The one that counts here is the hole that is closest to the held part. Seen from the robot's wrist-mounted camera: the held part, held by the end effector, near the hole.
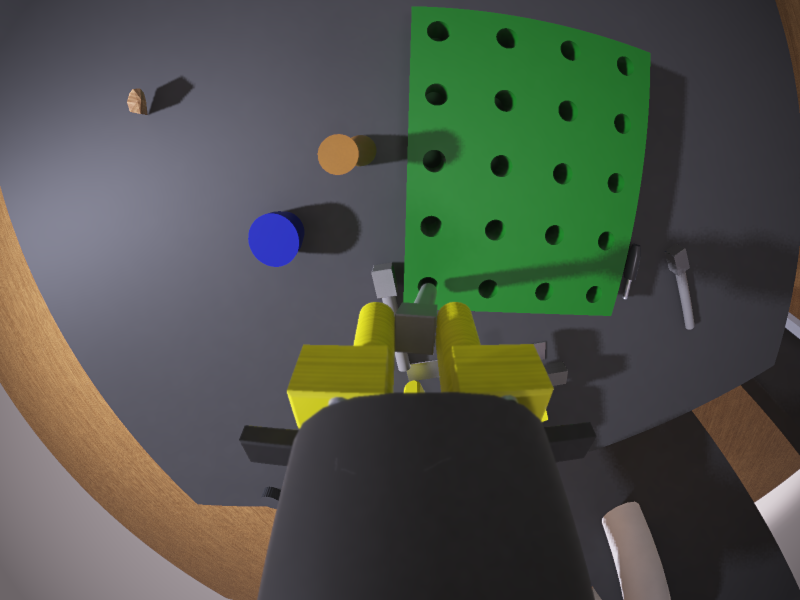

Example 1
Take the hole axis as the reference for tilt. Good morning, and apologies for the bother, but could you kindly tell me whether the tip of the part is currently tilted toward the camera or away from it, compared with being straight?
Away
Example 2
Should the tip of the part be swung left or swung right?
It should be swung left.
